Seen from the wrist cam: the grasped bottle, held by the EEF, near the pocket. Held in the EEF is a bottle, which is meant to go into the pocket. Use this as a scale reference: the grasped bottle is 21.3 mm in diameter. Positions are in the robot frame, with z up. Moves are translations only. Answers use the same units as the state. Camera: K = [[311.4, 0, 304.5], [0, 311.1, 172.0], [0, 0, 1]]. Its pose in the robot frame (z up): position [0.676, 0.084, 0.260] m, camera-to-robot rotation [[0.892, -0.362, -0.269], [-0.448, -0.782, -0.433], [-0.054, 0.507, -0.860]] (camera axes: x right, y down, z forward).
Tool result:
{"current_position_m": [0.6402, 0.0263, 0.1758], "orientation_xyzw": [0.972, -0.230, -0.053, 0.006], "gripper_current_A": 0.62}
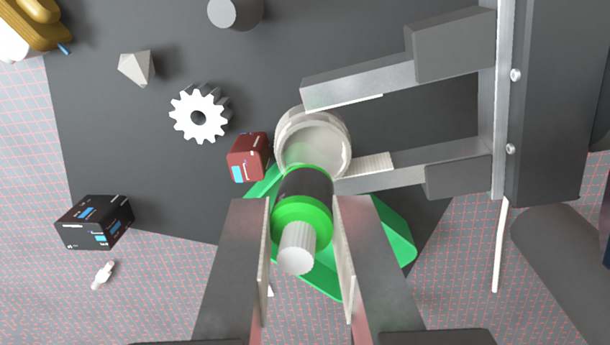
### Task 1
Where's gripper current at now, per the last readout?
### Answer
0.62 A
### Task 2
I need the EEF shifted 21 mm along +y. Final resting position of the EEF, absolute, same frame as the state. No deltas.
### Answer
[0.6402, 0.0473, 0.1758]
